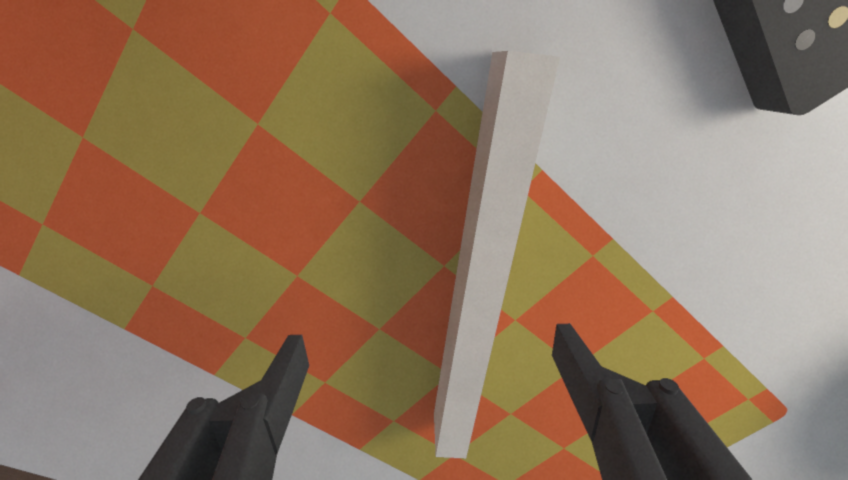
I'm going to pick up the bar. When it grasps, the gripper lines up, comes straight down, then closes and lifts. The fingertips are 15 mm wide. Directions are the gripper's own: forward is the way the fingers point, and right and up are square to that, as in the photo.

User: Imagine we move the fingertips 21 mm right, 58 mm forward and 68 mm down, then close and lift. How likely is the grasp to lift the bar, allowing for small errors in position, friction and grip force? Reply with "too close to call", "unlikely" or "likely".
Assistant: too close to call

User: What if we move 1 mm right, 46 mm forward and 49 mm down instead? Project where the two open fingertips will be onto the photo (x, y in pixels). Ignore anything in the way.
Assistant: (348, 359) and (516, 352)

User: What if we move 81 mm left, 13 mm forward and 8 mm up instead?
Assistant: (101, 317) and (334, 308)

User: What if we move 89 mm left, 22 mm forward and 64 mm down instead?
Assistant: (162, 423) and (344, 416)

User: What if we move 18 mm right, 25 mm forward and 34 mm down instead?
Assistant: (371, 366) and (565, 358)
